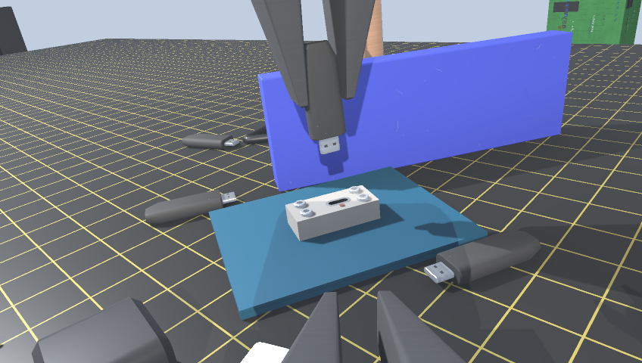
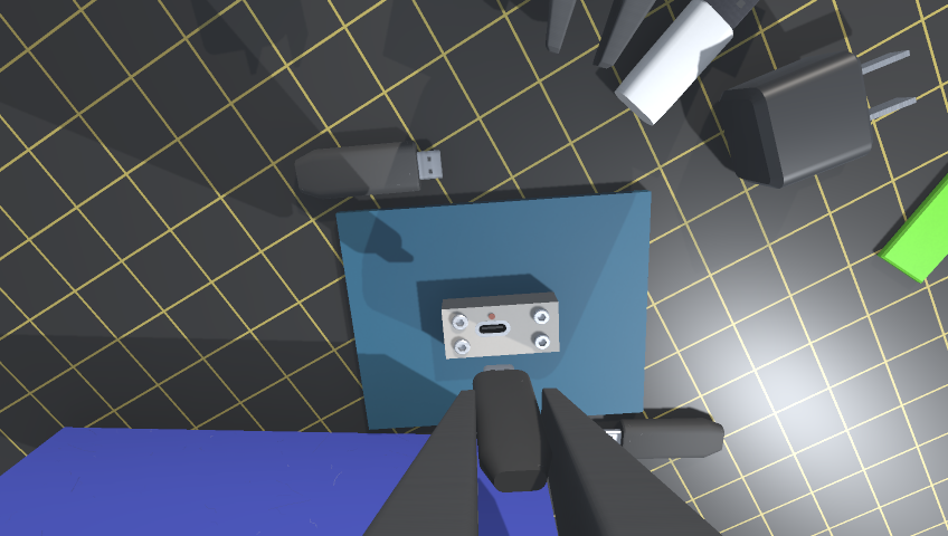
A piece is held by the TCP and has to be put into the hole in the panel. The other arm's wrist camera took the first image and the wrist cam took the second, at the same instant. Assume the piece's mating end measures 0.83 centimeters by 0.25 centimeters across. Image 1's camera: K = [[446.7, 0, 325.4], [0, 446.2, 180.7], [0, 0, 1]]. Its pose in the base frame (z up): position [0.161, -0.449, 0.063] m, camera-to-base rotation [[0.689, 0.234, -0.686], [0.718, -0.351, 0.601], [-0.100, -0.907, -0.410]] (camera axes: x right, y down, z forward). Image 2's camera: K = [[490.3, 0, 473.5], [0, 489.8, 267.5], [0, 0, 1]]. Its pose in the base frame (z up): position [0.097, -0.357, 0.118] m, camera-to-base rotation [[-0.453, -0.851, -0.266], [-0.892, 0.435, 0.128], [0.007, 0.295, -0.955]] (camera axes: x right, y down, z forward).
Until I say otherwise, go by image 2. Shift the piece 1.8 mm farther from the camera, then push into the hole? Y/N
No. That move goes the wrong way. Tilt the piece's back end 2° left, pivoting on its tip. Twist it 3° counterclockwise, as seen from its back end. Shift the piece 1.8 mm closer to the camera. Then slide it straight in.
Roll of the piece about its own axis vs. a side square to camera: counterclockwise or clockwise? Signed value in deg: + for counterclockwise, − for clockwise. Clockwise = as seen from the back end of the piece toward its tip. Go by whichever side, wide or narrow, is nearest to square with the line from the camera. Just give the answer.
-9
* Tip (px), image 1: (330, 151)
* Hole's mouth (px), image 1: (338, 201)
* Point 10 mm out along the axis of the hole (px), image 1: (336, 180)
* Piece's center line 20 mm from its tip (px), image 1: (323, 104)
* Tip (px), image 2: (498, 368)
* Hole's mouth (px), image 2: (492, 328)
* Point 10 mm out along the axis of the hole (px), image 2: (494, 342)
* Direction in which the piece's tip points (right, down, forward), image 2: [-0.05, -0.30, 0.95]
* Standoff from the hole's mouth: 22.2 mm
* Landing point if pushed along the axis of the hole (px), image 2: (494, 333)
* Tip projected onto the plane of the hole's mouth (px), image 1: (335, 200)
